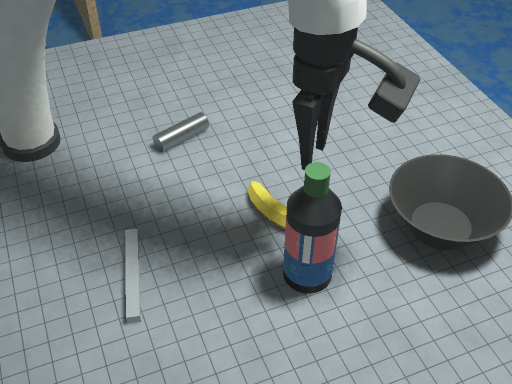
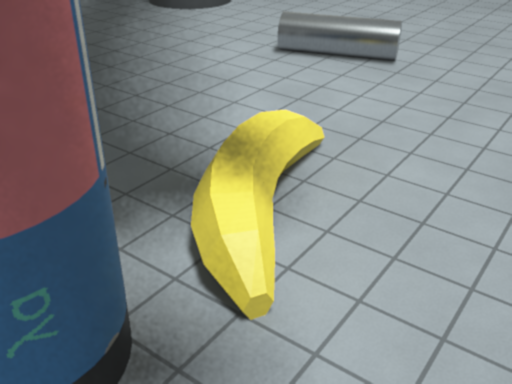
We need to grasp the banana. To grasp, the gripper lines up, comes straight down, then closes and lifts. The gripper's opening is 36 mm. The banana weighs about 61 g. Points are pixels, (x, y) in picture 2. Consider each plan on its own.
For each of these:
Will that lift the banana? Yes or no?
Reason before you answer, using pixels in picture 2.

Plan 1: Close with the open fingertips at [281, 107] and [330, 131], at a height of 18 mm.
Way in: clear.
The fingers overlap it by 3 mm from their tips.
They meet a corner or a slope.
That's too steep for friction to hold.
Answer: No

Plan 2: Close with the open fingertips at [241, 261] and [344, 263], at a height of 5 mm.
Way in: a finger hits the banana at [236, 210].
Answer: No
